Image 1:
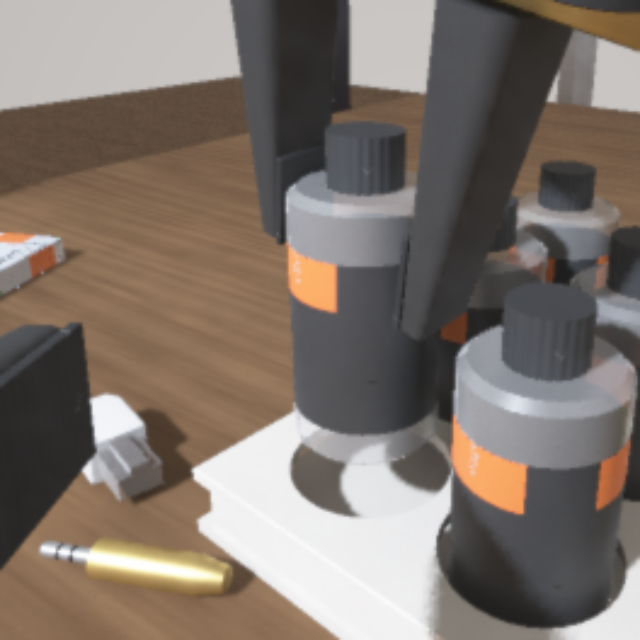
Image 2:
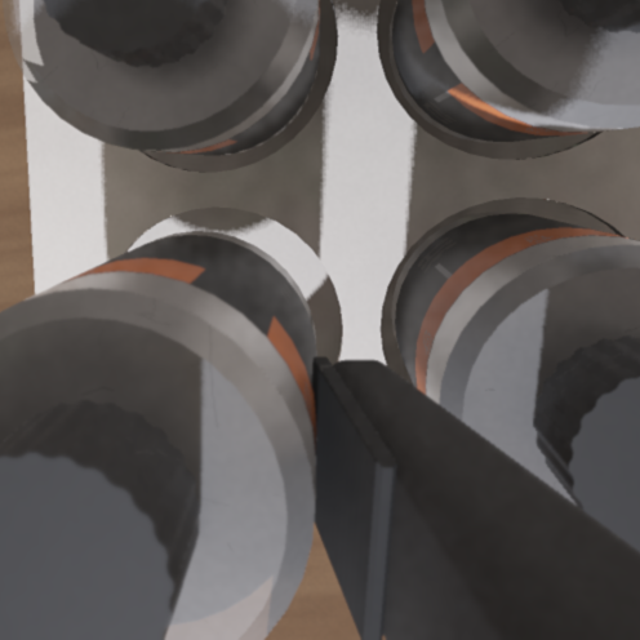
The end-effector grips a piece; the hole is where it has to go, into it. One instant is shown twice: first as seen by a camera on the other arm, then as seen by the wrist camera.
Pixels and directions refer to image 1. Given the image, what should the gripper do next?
It's lined up and straight, so slide it straight in.
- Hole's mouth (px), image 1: (371, 461)
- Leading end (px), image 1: (367, 425)
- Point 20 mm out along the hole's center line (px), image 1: (370, 390)
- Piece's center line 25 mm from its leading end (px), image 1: (366, 333)
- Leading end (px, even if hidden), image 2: (201, 342)
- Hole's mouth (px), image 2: (217, 329)
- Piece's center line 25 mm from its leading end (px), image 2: (172, 385)
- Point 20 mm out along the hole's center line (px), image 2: (199, 357)
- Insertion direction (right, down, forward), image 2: [0.22, -0.11, 0.97]
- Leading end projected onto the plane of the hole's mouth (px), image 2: (209, 329)
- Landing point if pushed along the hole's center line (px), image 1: (367, 460)
